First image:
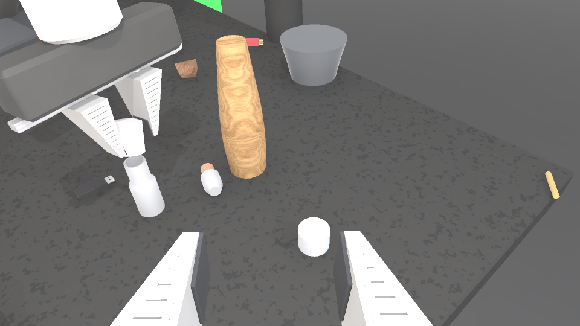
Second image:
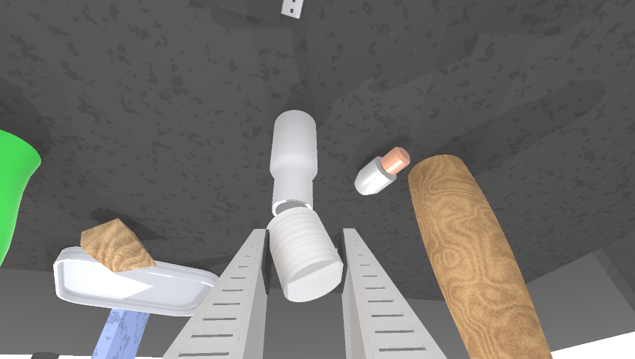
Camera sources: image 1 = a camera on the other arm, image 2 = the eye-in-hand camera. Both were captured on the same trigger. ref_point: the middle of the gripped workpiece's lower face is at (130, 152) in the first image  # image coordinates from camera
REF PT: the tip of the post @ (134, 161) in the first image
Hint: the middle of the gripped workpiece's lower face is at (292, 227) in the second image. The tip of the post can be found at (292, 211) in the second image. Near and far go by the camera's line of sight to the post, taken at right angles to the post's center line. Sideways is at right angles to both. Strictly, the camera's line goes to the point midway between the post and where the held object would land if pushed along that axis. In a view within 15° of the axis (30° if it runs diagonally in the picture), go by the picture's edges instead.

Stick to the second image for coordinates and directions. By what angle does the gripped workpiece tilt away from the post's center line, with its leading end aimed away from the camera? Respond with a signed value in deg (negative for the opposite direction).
11
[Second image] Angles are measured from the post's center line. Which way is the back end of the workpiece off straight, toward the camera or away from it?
Toward the camera, by 11°.
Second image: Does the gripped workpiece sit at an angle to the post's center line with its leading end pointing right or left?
Left
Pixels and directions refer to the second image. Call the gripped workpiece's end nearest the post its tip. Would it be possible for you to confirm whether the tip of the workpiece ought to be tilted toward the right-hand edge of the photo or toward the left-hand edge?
It ought to be tilted toward the right-hand edge.
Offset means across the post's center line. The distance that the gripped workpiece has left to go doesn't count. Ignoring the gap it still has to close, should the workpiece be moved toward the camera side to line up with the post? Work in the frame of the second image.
No
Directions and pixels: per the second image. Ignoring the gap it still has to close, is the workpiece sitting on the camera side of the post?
Yes
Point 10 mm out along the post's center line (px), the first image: (130, 151)
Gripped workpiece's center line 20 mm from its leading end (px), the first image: (127, 127)
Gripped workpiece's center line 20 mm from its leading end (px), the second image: (310, 270)
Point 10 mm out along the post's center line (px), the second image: (291, 233)
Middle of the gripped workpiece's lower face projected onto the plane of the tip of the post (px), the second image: (293, 209)
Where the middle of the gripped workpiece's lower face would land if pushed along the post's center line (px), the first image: (133, 160)
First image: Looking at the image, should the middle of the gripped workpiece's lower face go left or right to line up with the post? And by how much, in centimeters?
Right, 0.01 cm
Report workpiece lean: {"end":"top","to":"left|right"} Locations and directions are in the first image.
{"end":"top","to":"right"}
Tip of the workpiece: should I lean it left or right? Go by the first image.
Right.
